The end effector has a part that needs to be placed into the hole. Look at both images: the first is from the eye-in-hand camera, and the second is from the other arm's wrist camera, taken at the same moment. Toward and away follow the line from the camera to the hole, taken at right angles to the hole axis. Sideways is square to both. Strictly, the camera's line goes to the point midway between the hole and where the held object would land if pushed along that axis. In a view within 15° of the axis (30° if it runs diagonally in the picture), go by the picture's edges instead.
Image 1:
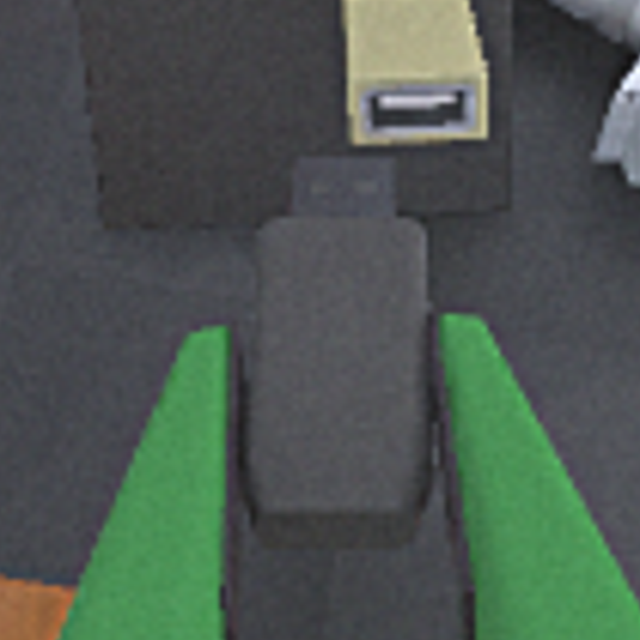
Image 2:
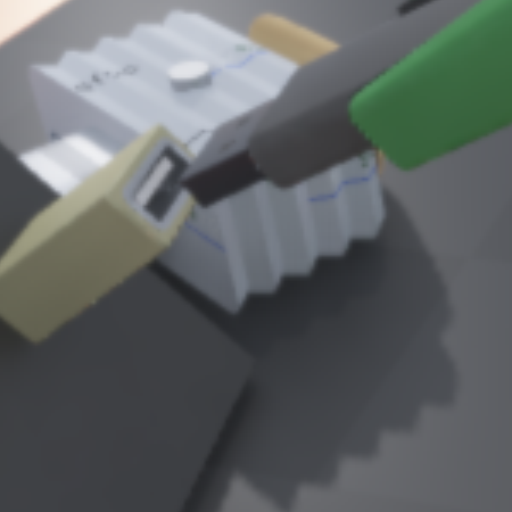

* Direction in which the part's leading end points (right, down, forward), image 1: [0.02, -0.52, 0.85]
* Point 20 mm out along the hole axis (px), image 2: (272, 100)
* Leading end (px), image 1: (344, 170)
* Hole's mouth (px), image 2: (163, 182)
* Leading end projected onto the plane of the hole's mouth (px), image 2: (130, 226)
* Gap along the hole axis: 14 mm

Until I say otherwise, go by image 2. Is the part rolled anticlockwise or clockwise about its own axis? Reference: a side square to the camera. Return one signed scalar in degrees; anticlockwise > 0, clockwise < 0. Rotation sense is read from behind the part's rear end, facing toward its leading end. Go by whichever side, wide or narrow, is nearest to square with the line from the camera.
19
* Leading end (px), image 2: (210, 166)
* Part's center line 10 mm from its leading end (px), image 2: (275, 135)
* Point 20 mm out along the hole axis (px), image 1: (432, 194)

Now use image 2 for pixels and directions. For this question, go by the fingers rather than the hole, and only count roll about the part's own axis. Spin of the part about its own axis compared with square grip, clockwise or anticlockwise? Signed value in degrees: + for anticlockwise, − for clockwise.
0
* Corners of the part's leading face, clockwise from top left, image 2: (217, 124), (241, 153), (202, 210), (176, 181)

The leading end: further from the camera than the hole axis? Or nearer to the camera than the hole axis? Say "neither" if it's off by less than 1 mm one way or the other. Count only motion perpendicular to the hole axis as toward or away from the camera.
Nearer

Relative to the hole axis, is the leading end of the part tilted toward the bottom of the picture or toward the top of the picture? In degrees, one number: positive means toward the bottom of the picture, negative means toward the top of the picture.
-9

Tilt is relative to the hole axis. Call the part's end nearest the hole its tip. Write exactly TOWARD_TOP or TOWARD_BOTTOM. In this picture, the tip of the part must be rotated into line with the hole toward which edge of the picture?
TOWARD_BOTTOM
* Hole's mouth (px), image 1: (418, 109)
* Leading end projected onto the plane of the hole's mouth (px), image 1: (340, 111)
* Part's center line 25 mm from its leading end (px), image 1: (340, 324)
